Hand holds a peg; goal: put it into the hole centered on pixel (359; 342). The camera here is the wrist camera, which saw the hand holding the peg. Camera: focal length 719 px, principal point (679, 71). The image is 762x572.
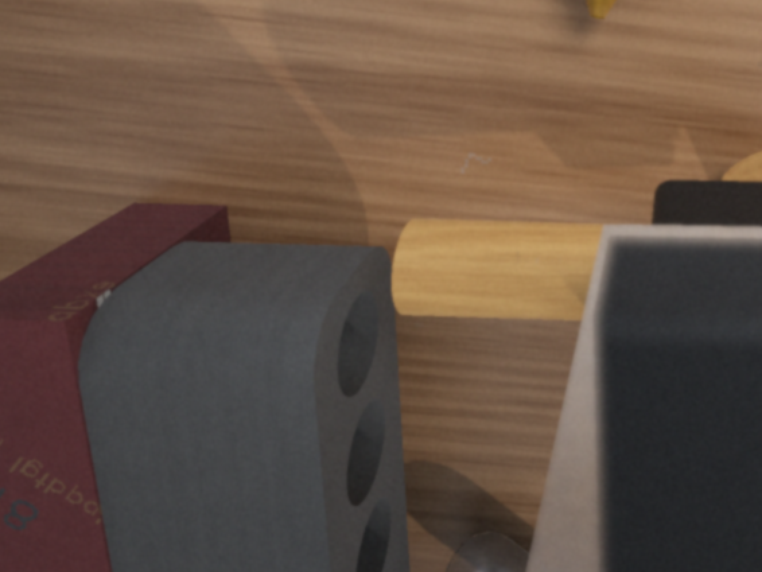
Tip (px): (410, 265)
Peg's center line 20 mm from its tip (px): (524, 269)
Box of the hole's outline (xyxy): [337, 291, 378, 397]
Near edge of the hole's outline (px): (339, 345)
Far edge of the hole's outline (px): (376, 340)
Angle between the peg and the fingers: 89 degrees
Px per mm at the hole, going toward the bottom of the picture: 6.1
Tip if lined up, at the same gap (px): (411, 343)
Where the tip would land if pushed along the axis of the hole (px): (357, 264)
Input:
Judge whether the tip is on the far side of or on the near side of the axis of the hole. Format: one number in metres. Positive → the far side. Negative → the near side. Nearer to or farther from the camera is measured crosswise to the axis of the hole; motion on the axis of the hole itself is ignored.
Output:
-0.0064
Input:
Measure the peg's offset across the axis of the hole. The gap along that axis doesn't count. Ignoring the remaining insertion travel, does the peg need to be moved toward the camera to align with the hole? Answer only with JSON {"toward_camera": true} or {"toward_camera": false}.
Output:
{"toward_camera": false}
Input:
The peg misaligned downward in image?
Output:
No
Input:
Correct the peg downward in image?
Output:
Yes
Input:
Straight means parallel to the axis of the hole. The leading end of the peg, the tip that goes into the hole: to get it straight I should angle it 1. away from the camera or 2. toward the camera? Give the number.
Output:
2
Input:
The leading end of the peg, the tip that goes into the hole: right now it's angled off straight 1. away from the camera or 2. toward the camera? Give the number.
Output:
1
